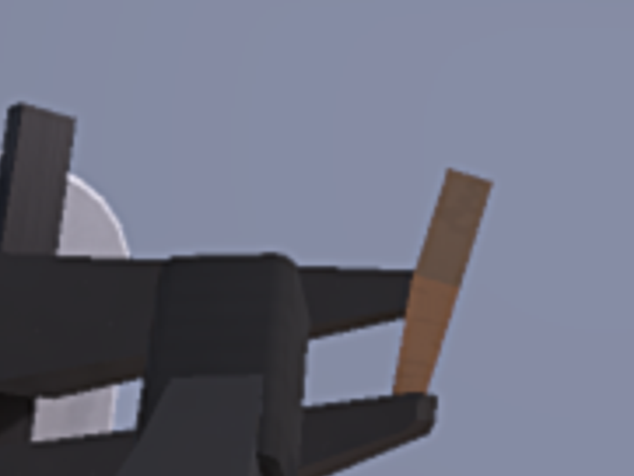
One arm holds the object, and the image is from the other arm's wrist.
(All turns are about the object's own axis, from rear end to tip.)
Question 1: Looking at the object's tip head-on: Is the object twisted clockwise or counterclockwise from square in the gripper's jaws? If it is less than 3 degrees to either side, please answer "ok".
clockwise
